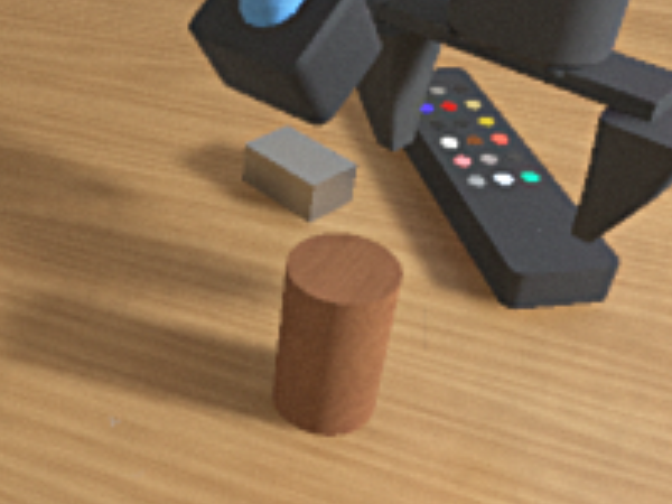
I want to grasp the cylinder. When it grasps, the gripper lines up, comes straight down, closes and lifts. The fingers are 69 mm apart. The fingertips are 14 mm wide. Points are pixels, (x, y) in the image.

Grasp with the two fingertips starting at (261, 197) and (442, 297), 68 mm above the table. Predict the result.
The fingers miss it, and close on air.
